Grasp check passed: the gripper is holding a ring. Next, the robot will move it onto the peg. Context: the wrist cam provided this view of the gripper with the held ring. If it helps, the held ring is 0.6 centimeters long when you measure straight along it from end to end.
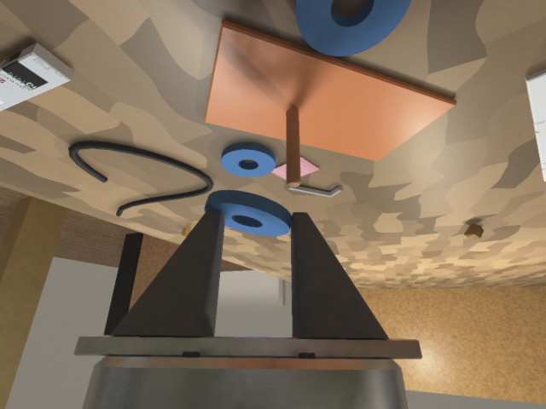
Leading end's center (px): (250, 209)
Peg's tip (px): (293, 184)
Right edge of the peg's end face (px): (299, 184)
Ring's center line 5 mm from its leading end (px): (247, 219)
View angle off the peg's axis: 64°
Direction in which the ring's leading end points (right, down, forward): [0.22, -0.90, 0.37]
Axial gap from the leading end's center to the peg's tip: 1.37 cm
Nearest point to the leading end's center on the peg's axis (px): (294, 210)
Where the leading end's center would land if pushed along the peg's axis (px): (251, 183)
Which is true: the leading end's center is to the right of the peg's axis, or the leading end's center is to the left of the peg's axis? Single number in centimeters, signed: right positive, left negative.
-2.07
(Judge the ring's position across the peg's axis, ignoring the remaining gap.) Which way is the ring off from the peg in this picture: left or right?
left
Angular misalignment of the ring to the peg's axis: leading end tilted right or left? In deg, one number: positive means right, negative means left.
12
